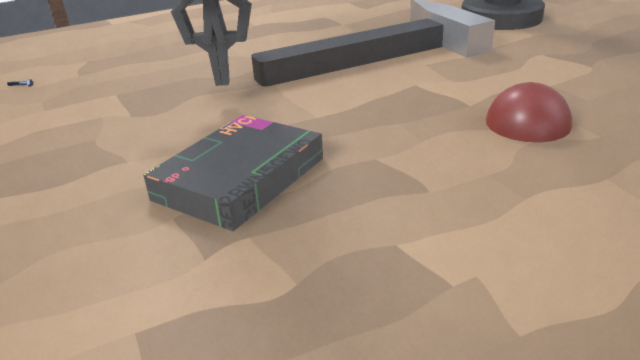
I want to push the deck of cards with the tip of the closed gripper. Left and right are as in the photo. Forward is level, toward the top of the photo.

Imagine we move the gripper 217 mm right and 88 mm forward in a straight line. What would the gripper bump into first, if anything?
The hammer
